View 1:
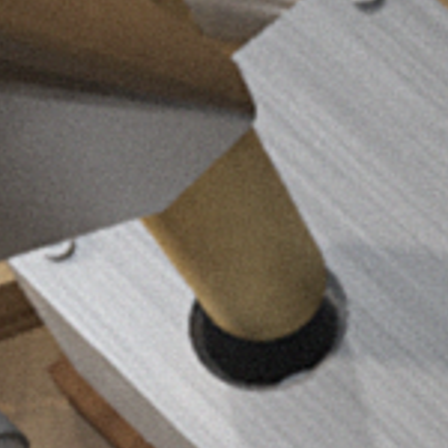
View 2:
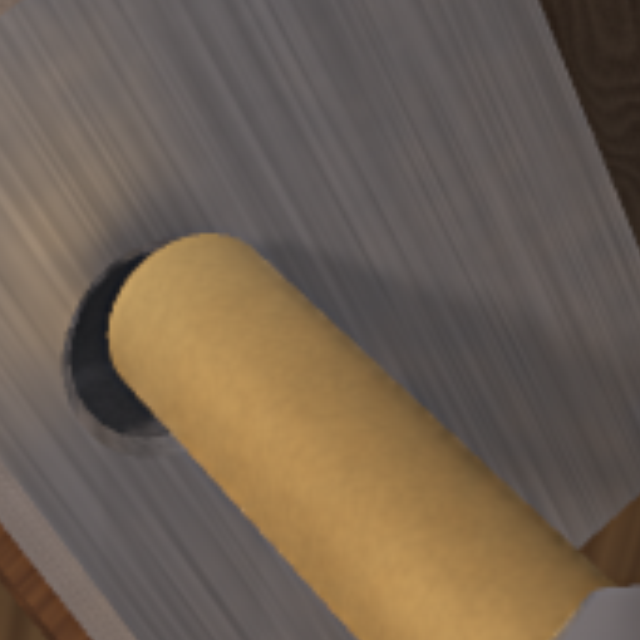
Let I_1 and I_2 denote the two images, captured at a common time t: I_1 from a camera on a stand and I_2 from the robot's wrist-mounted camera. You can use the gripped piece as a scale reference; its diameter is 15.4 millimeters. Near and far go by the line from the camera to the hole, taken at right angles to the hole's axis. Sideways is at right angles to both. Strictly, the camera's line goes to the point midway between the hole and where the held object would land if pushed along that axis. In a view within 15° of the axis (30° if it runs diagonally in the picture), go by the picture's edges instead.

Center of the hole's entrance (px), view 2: (167, 350)
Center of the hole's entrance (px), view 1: (268, 319)
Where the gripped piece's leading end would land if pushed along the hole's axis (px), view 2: (174, 307)
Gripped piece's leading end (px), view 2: (193, 319)

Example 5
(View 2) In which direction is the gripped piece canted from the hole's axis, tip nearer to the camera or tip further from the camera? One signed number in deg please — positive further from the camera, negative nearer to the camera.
-4

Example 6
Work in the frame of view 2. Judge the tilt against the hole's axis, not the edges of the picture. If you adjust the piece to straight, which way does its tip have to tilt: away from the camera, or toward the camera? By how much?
Away from the camera, 4 degrees

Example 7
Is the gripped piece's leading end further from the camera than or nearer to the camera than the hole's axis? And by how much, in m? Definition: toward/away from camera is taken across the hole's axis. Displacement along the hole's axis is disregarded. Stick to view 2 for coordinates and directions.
0.0018 m nearer

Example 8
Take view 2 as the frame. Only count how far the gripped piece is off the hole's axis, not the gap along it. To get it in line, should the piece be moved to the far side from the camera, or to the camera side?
To the far side from the camera, 1.8 mm.
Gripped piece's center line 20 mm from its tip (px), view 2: (310, 438)
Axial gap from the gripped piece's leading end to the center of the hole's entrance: 0.0033 m
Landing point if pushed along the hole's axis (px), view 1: (268, 291)
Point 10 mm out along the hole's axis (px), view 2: (226, 390)

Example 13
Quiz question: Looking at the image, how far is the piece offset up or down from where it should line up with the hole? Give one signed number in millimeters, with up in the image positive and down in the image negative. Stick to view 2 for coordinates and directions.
+3.4 mm

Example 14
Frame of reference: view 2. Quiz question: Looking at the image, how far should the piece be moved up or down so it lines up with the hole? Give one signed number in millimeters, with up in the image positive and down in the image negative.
-3.4 mm
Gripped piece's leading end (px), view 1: (263, 278)
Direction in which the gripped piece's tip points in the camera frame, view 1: [0.01, 0.23, 0.97]
